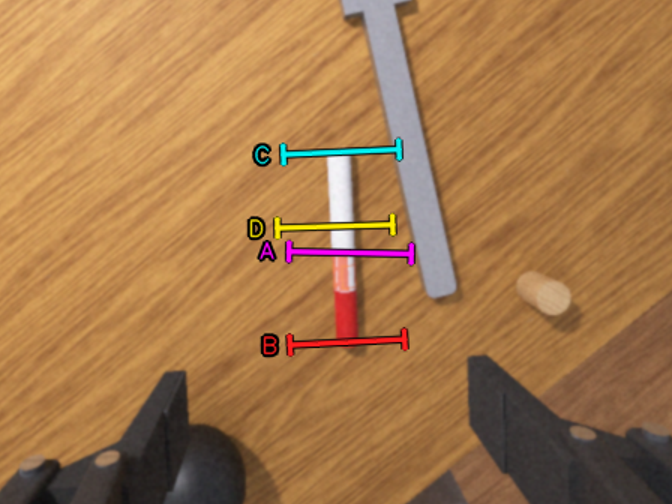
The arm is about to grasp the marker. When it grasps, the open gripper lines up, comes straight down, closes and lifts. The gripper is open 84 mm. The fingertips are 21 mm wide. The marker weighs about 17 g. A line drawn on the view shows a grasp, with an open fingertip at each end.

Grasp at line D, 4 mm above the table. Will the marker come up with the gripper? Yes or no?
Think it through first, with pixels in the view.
Open fingertips: [277, 228] and [392, 224]
Way in: clear.
The fingers overlap it by 13 mm from their tips.
Width at the pads: 16 mm
Once gripped, the pads press on it head-on.
Weight: about 17 g
Center of mass: [343, 247], 15 mm horizontally from the middle of where it's gripped
The pads can hold that.
Answer: Yes
